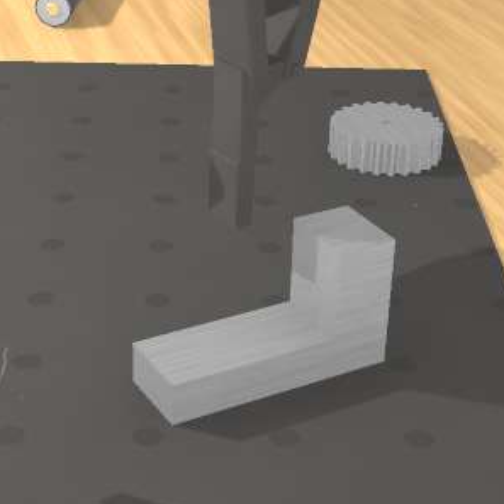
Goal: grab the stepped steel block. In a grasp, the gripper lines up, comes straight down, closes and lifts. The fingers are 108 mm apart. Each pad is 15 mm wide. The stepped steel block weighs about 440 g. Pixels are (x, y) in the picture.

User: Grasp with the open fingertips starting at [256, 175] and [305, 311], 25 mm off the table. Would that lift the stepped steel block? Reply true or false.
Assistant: false
